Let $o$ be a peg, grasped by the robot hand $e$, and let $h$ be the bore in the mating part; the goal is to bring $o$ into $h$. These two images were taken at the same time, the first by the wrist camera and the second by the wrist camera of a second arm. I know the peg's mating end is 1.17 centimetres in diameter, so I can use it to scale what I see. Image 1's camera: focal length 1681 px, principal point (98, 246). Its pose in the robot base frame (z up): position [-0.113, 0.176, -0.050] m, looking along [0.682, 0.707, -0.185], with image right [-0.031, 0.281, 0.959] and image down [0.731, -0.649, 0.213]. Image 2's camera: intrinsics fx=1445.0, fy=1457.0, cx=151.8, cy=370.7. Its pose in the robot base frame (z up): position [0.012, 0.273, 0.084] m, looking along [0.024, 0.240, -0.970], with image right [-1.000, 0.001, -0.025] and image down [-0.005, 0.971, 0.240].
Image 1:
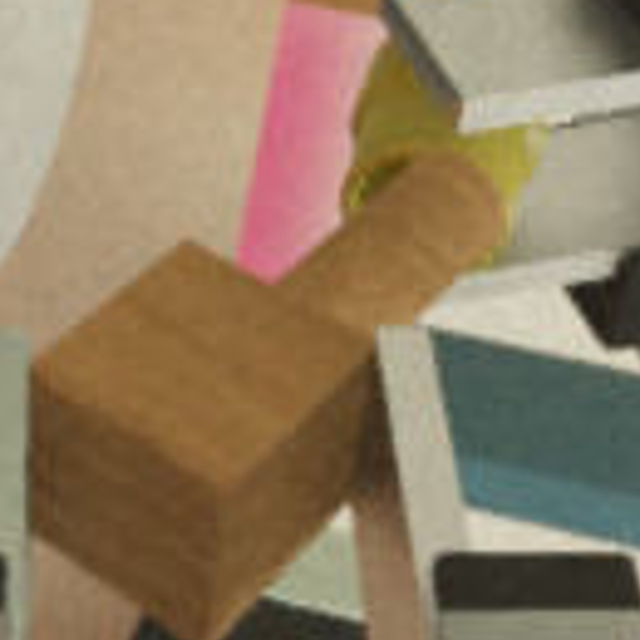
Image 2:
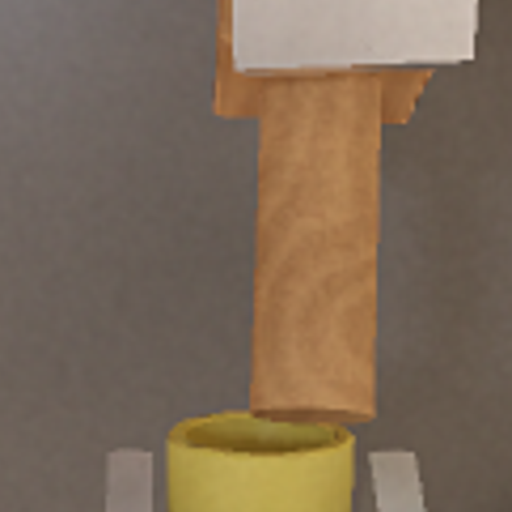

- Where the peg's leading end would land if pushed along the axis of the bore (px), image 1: (458, 188)
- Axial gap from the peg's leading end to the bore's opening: 2.3 mm
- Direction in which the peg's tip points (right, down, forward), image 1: [0.64, -0.48, 0.60]
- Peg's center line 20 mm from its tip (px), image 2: (317, 210)
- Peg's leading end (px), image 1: (454, 202)
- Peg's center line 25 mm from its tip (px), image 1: (317, 327)
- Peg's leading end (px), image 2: (311, 416)

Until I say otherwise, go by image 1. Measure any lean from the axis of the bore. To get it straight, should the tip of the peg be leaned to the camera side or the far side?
Lean it 2° to the camera side.

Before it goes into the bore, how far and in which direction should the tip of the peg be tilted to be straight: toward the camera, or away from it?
2° toward the camera
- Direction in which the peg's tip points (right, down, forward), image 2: [-0.05, 0.99, -0.16]

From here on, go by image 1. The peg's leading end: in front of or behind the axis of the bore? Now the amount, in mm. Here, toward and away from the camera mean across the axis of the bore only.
4.8 mm in front

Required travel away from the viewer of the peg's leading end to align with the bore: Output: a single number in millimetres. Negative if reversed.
4.8
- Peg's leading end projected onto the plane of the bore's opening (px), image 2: (310, 440)

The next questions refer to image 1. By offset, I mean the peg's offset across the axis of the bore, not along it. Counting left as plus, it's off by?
-2.8 mm

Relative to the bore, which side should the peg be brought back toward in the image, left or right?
Left
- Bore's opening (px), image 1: (422, 215)

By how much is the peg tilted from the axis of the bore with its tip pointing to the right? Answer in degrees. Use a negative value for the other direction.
22

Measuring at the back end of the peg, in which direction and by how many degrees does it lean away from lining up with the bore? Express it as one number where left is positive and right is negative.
+22°
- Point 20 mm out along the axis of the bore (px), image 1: (386, 345)
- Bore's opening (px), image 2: (260, 432)
